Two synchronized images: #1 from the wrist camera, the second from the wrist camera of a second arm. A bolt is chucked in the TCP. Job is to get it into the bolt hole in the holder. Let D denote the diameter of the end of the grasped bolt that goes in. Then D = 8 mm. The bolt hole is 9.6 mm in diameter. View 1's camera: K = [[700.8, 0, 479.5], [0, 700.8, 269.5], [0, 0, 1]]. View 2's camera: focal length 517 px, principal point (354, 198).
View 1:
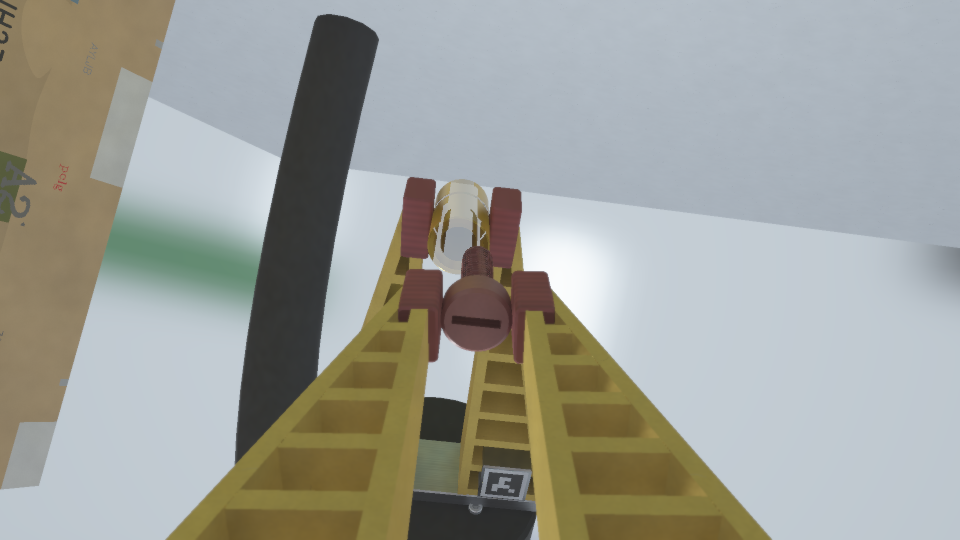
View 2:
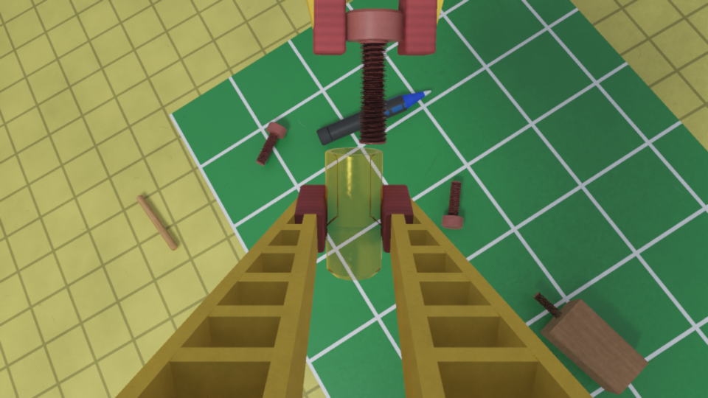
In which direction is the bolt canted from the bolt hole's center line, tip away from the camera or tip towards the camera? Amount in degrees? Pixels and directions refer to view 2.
0 deg
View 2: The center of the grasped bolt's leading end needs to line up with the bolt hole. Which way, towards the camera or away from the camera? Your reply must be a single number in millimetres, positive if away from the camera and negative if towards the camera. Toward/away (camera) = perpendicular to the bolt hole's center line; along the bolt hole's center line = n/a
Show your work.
View 2: tip at (372, 142), bolt hole at (353, 151)
View 1: tip at (477, 259), bolt hole at (458, 246)
Let g be the gap along the axis, d the offset away from view 2's camera, and s the offset to the right in view 2
s ≈ 5.2 mm
In view 2 it looks 2.2 mm out along the axis: 0.99 g + 0.14 d = 2.2
In view 1 it looks 2.9 mm out along the axis: 0.37 g - 0.93 d + 0.04 s = 2.9
Solving: g = 2.5 mm, d = -1.9 mm
Final answer: 1.9
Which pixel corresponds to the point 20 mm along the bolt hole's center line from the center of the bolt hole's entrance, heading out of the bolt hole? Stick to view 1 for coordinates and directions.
(455, 278)
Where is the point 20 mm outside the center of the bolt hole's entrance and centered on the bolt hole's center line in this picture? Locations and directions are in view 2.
(353, 77)
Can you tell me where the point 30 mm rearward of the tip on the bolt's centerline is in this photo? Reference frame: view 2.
(373, 27)
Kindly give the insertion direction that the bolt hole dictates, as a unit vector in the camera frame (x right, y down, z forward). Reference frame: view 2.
[0.00, 0.97, 0.23]
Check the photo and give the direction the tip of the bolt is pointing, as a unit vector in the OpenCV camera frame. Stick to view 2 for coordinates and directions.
[0.00, 0.97, 0.23]
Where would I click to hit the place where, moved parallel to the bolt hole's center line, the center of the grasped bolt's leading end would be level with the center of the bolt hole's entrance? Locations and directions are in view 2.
(372, 152)
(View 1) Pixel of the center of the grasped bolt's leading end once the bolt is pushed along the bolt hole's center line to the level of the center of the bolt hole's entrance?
(477, 255)
